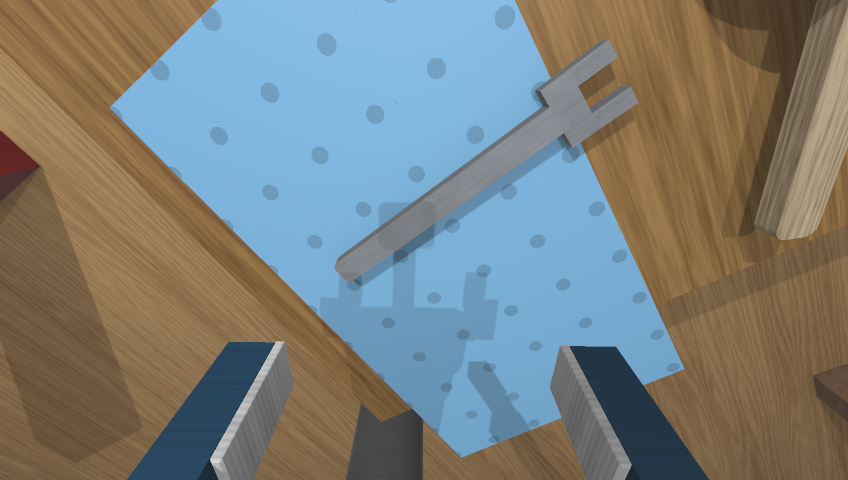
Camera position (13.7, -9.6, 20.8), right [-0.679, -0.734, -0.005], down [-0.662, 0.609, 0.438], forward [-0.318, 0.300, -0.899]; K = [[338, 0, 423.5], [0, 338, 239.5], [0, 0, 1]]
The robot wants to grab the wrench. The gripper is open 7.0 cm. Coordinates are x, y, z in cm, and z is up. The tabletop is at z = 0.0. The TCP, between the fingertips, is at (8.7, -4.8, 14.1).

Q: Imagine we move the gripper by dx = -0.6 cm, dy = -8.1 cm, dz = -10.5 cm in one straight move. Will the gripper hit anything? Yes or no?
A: No

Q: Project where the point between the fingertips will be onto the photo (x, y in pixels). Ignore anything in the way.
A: (556, 118)

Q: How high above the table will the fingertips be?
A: 3.7 cm
